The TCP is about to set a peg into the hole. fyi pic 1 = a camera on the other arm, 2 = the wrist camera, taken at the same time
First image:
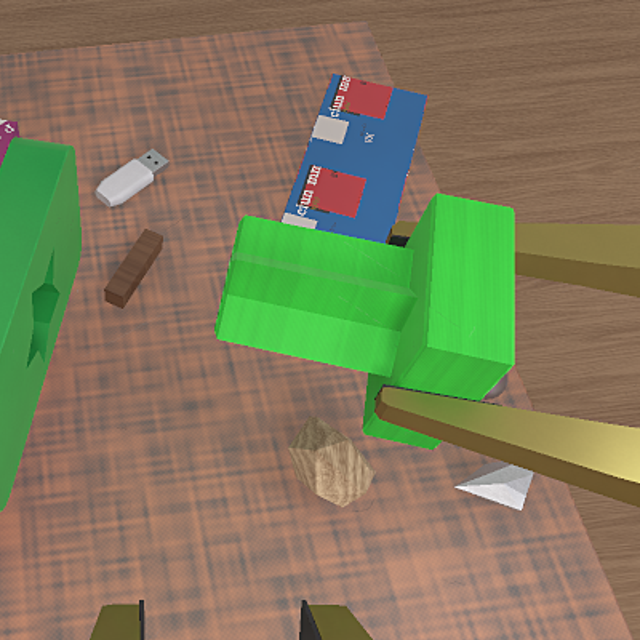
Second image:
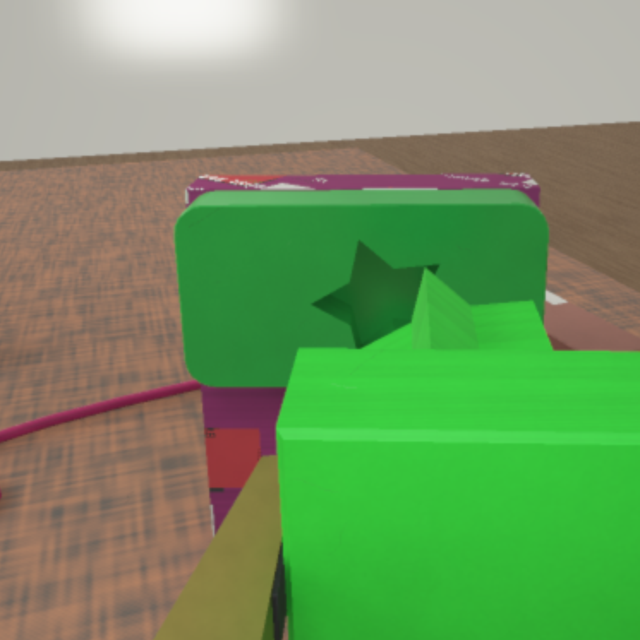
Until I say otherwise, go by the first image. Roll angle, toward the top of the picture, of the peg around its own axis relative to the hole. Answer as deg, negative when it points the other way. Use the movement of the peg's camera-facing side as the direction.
0
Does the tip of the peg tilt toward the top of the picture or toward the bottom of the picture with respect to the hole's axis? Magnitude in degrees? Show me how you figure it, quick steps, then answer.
Tip at [225, 282]
50 mm back along its center line: [391, 317]
If it were straight, that would be at [394, 310]
The difference has a component of 7.7 px toward the bottom of the picture
At about 3.43 px/mm, that's 7.7 / 3.43 = 2.2 mm
Its back end leans asin(2.2 / 50) = 3° that way, so its tip points toward the top of the picture
=> 3° up
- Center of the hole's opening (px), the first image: [43, 313]
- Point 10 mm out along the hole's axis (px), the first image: [75, 319]
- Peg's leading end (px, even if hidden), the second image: [452, 348]
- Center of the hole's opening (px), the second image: [381, 304]
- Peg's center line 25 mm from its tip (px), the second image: [460, 408]
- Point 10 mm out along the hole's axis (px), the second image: [381, 317]
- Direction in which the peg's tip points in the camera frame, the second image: [0.05, -0.32, 0.95]
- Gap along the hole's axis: 53.3 mm
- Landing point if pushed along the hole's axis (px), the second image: [436, 270]
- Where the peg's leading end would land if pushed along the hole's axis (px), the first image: [53, 253]
